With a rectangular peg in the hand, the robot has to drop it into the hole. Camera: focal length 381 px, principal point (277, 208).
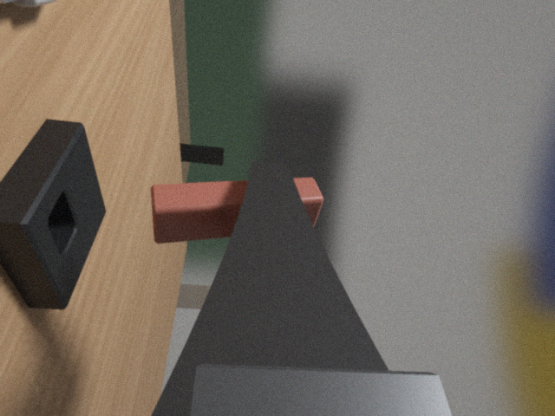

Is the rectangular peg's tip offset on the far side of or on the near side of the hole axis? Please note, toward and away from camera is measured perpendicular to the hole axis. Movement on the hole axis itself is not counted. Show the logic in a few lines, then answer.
Leading end at (152, 214), hole at (64, 223)
Gap along the axis ≈ 26.2 mm
Pushed straight in, it lands at (50, 206)
Its miss has a component of 15.3 px to the near side
Scale that way ≈ 1.65 px/mm
Offset = 15.3 / 1.65 = 9.3 mm
=> Near side
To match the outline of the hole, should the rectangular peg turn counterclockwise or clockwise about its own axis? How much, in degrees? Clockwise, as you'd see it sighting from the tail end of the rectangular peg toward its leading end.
Counterclockwise, 1°
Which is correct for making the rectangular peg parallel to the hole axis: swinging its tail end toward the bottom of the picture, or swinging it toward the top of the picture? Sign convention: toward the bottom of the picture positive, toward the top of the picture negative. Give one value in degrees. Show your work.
Leading end at (152, 214)
30 mm back along its center line: (258, 207)
If it were straight, that would be at (261, 224)
The difference has a component of 17.3 px toward the top of the picture
At about 3.45 px/mm, that's 17.3 / 3.45 = 5.0 mm
Its tail end leans asin(5.0 / 30) = 10° that way, so its leading end points toward the bottom of the picture
=> +10
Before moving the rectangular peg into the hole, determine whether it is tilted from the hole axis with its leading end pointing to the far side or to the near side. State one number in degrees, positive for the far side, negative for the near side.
-11
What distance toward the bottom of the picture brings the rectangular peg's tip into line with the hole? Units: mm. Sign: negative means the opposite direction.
+4.5
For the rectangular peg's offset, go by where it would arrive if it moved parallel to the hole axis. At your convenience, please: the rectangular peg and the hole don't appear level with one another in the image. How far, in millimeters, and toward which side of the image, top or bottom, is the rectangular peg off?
Toward the top, 4.5 mm
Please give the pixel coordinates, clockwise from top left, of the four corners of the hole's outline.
(65, 188), (78, 225), (63, 258), (47, 221)
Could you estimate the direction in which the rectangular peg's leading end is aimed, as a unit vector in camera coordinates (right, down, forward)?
[-0.95, 0.07, -0.31]
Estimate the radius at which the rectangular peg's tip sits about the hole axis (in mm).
10.3 mm
